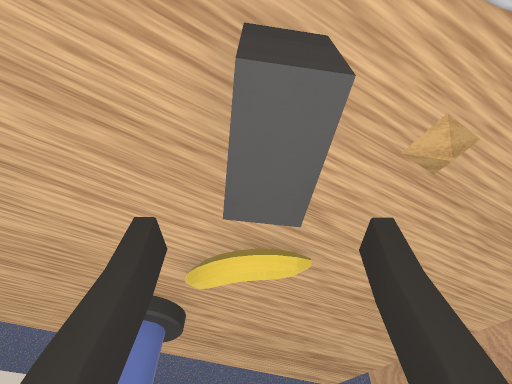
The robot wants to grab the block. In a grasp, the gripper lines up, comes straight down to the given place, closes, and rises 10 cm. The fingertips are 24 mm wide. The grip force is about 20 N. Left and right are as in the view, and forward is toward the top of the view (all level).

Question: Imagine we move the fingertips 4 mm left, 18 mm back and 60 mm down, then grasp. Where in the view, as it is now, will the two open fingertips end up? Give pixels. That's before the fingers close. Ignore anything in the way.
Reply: (185, 181) and (325, 181)

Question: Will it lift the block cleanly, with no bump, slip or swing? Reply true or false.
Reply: false

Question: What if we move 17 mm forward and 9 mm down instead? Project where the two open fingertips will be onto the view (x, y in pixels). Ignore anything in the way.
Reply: (159, 194) and (368, 194)

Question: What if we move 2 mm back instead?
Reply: (163, 237) and (363, 238)

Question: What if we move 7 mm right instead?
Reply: (178, 234) and (380, 235)

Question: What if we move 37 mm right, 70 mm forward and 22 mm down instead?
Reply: (238, 60) and (506, 57)

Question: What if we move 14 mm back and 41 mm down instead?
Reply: (185, 196) and (339, 196)

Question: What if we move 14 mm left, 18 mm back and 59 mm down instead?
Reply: (170, 182) and (311, 182)
